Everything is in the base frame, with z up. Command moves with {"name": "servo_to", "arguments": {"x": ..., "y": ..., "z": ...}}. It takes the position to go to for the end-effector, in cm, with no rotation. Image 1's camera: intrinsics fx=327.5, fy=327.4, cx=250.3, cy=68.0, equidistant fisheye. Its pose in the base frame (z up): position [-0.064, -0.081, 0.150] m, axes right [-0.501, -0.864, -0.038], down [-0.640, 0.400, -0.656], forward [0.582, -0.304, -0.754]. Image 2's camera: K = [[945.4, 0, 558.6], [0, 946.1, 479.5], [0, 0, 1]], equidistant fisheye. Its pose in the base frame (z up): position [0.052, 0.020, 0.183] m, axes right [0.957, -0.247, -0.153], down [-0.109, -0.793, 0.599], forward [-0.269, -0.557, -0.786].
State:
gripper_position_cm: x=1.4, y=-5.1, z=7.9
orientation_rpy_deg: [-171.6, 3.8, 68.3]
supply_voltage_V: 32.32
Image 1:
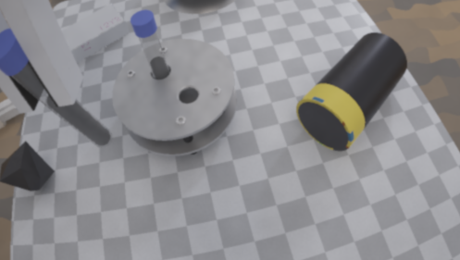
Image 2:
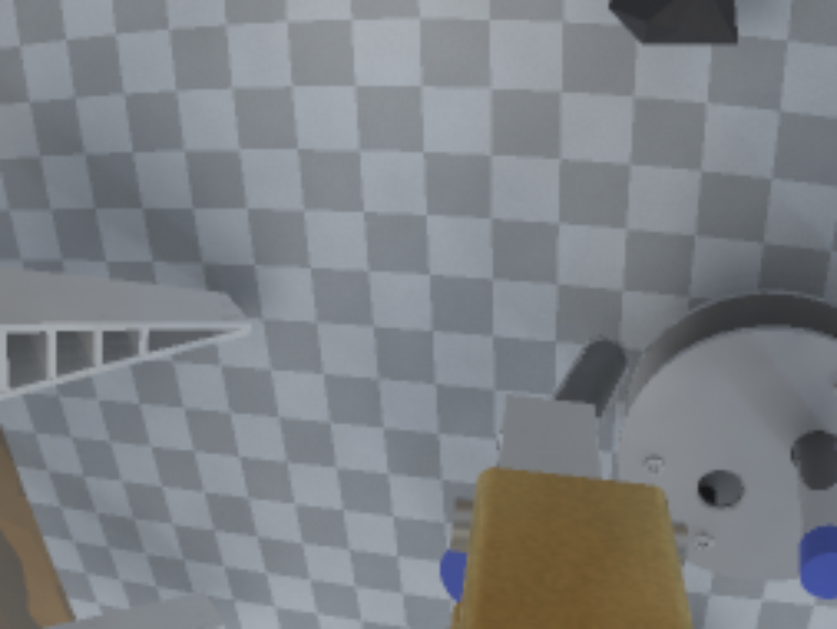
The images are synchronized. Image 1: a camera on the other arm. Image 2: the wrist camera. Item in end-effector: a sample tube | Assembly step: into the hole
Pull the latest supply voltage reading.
32.32 V
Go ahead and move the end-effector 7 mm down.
{"name": "servo_to", "arguments": {"x": 1.4, "y": -5.1, "z": 7.2}}
